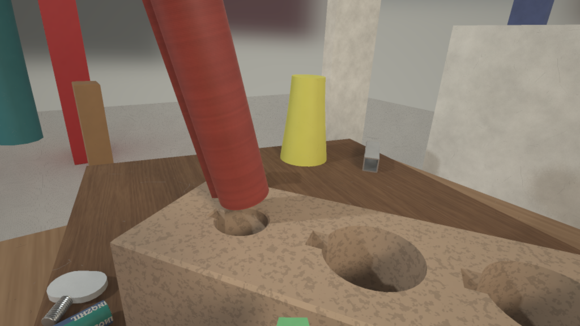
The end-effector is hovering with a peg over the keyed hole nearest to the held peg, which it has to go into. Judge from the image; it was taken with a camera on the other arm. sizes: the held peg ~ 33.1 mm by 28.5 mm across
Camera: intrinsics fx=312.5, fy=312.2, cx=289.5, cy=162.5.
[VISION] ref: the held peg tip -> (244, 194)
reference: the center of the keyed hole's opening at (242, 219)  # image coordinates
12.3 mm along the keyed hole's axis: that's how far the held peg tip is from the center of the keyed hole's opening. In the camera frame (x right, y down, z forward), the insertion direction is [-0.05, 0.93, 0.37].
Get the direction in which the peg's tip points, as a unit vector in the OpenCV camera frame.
[0.17, 0.86, 0.47]
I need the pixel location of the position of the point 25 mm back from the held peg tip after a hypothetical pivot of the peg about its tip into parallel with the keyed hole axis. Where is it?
(243, 152)
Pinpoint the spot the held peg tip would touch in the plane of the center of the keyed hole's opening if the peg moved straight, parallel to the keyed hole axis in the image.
(244, 213)
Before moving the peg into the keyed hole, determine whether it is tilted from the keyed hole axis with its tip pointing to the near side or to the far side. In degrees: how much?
Far side, 5.5°
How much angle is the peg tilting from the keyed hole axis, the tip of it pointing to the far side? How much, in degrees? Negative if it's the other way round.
5.5
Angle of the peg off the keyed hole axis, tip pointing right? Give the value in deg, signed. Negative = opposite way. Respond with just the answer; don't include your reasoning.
13.2
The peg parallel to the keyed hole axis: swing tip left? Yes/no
Yes
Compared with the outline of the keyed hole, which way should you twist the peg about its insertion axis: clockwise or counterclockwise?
Twist it clockwise.
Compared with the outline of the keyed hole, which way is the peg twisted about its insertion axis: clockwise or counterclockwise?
It's twisted counterclockwise.
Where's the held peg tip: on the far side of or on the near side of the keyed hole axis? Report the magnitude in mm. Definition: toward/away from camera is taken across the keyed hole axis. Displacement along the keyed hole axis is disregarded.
Far side, 7 mm
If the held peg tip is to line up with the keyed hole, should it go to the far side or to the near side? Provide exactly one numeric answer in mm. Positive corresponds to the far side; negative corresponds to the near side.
-7
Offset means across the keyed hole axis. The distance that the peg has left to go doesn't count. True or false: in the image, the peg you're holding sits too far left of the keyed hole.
False
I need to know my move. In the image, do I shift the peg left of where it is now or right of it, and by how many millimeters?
Left of it, 1 mm
